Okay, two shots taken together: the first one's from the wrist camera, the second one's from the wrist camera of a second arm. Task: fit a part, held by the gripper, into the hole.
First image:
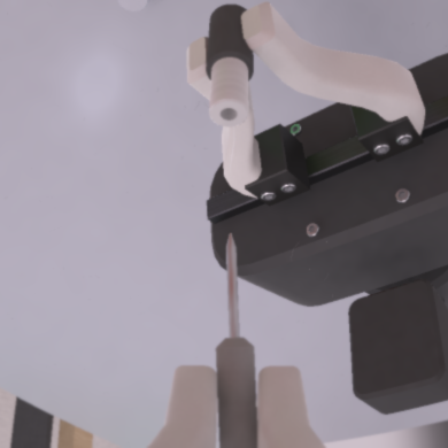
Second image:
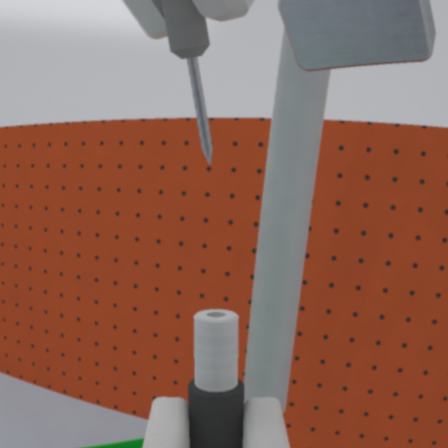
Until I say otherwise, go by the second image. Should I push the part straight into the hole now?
Not yet. Swing the part's rear end 9° right and 18° away from the camera, pivoting on its tip. Move the part 1.2 mm right and 3.0 mm away from the camera. Then guide it straight in.
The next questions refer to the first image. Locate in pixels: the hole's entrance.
(228, 114)
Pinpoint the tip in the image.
(230, 233)
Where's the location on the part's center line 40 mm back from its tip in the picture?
(238, 440)
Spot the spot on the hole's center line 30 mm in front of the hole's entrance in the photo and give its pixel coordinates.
(226, 224)
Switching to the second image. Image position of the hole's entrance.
(216, 314)
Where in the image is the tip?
(209, 164)
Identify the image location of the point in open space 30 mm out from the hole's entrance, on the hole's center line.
(216, 165)
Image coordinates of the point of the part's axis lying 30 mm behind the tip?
(183, 6)
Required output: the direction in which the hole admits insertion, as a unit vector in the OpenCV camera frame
[0.00, 1.00, 0.09]
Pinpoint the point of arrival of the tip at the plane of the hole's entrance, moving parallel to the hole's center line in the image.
(210, 318)
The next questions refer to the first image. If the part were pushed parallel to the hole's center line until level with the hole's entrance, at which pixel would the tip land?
(232, 123)
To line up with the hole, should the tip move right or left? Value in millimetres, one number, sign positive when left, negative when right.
0.8
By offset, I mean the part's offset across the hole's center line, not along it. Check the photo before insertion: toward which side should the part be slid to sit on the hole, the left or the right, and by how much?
The left, 0.8 mm
